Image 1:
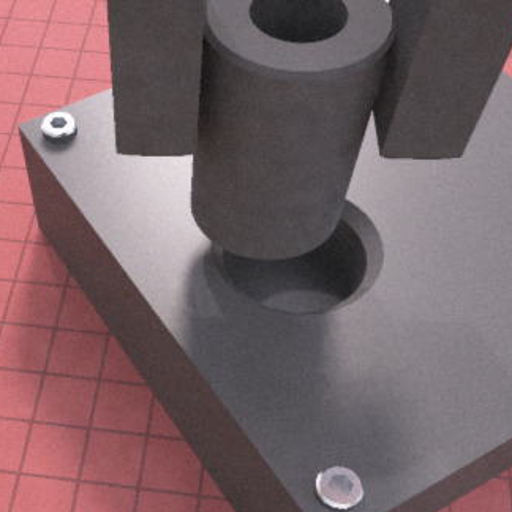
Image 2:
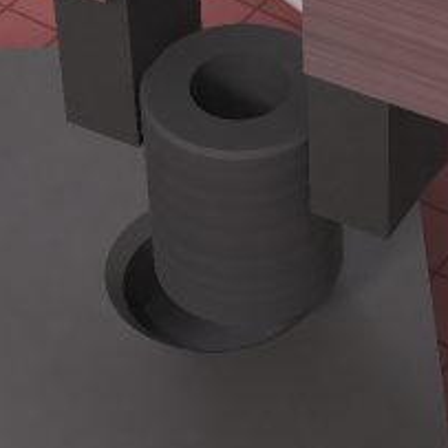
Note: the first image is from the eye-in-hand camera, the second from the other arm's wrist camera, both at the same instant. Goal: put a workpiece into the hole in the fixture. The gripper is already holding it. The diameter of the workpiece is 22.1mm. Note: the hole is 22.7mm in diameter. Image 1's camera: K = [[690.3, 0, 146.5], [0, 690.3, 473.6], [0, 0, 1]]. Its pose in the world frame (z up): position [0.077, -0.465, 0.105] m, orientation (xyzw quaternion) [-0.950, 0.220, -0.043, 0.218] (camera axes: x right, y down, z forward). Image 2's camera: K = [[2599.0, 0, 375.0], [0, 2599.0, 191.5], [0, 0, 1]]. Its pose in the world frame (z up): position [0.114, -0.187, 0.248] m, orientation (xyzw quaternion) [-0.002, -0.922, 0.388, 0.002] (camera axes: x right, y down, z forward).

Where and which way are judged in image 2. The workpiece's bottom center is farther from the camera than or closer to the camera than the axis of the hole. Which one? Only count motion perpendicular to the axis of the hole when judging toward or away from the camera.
Closer
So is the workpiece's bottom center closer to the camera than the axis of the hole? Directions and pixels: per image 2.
Yes
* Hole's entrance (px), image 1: (296, 246)
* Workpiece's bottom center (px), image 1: (264, 203)
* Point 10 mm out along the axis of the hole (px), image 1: (309, 194)
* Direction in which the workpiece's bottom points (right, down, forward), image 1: [0.01, 0.44, 0.90]
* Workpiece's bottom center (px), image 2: (248, 256)
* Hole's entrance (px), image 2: (216, 269)
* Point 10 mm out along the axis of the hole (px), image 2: (212, 210)
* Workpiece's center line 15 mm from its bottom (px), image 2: (244, 164)
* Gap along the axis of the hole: 6.7 mm
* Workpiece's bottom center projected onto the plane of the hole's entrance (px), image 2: (250, 295)
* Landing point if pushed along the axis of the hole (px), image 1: (258, 236)
